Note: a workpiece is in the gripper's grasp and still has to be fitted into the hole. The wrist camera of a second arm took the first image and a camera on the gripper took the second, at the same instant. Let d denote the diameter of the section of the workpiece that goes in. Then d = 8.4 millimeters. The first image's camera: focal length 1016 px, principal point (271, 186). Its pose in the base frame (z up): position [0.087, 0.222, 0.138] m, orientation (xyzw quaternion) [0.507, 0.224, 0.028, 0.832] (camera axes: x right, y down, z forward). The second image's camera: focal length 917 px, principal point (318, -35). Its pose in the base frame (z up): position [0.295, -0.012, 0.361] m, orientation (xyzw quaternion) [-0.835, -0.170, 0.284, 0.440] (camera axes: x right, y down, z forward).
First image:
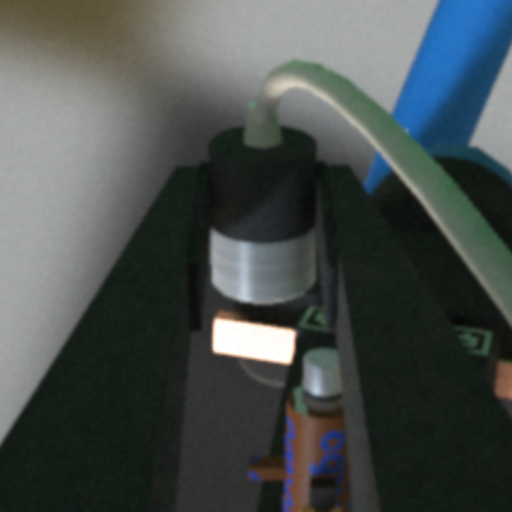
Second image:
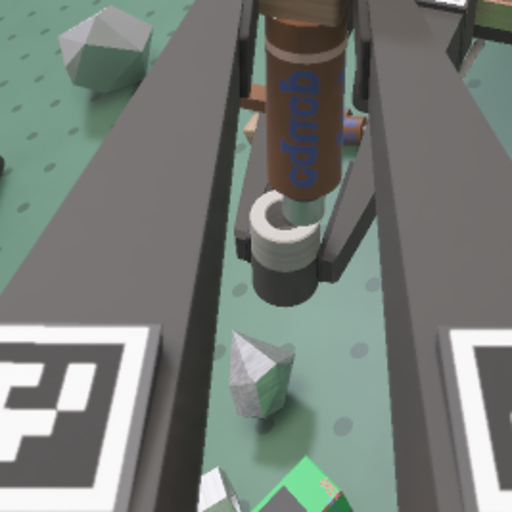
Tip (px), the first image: (325, 357)
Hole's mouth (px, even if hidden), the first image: (263, 279)
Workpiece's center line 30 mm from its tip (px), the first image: (319, 489)
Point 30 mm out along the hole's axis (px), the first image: (265, 431)
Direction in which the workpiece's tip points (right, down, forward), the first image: [0.03, -0.96, -0.30]
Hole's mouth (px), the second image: (285, 213)
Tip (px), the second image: (303, 211)
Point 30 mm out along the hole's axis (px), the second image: (285, 119)
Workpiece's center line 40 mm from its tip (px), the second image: (305, 37)
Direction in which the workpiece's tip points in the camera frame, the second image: [-0.02, 0.89, 0.46]
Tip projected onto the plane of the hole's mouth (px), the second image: (302, 310)
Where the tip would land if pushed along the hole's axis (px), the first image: (327, 218)
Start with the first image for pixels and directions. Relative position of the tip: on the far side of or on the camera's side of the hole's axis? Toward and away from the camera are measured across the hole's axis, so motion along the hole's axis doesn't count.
Far side
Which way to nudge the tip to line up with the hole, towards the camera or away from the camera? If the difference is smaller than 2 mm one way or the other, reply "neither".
Towards
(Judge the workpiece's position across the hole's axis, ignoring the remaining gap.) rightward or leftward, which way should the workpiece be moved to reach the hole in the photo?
leftward
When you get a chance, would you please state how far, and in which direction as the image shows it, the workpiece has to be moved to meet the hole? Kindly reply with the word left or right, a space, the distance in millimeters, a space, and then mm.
left 11.1 mm
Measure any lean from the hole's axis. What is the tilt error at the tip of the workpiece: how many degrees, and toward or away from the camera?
5.1° away from the camera
